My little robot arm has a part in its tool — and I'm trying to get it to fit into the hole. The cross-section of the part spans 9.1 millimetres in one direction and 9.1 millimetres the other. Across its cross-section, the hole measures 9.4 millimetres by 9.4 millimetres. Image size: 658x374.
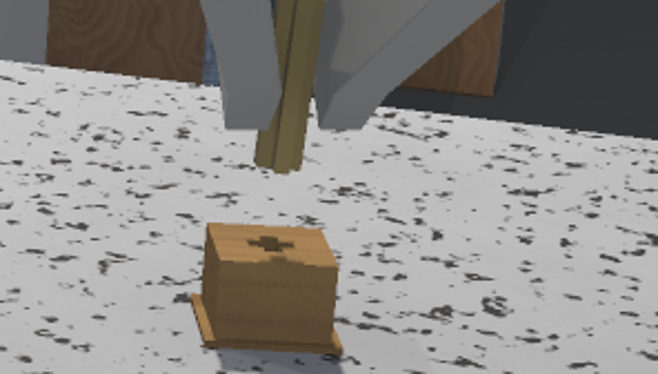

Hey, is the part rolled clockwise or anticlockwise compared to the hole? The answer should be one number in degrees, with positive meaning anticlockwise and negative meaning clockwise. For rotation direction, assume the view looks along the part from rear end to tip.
4

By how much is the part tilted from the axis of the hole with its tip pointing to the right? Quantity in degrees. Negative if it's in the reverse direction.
-3

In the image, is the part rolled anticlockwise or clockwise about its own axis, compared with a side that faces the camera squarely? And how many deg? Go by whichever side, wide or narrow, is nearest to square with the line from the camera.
14° anticlockwise

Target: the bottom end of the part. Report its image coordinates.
(276, 167)

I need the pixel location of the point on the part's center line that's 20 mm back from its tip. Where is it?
(290, 73)

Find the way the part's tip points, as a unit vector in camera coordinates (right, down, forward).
[-0.09, 0.97, 0.22]

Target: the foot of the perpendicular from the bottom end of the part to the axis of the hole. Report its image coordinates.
(277, 169)

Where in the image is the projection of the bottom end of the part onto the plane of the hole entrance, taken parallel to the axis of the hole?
(270, 241)
